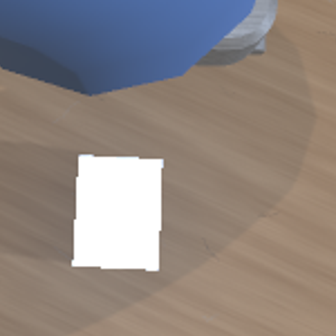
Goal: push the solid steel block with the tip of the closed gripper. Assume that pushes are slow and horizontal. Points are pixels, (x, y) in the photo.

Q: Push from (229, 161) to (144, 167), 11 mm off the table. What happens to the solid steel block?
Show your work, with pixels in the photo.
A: In the photo, it goes mostly left.
The center of mass is at (117, 213).
The push's line passes above the center of mass.
Pushing left, above the center of mass, turns it counterclockwise.
Answer: It slides, and turns counterclockwise by about 30° (seen from above).
